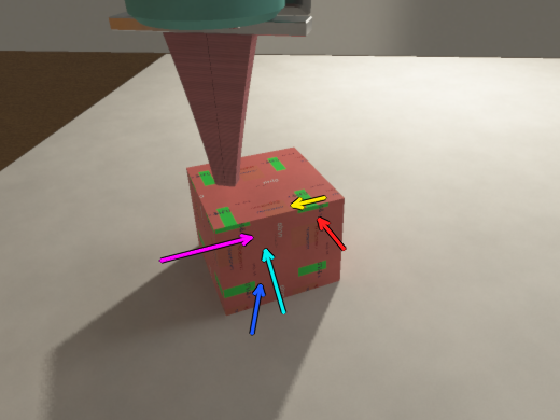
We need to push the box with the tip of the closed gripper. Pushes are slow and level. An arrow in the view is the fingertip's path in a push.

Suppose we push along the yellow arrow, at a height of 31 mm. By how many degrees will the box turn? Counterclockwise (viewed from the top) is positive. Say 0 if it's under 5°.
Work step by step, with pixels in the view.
The push goes from (324, 197) to (293, 205).
In the view, it goes mostly left.
The center of mass is at (263, 224).
The push's line passes above the center of mass.
Pushing left, above the center of mass, turns it counterclockwise.
Answer: 13
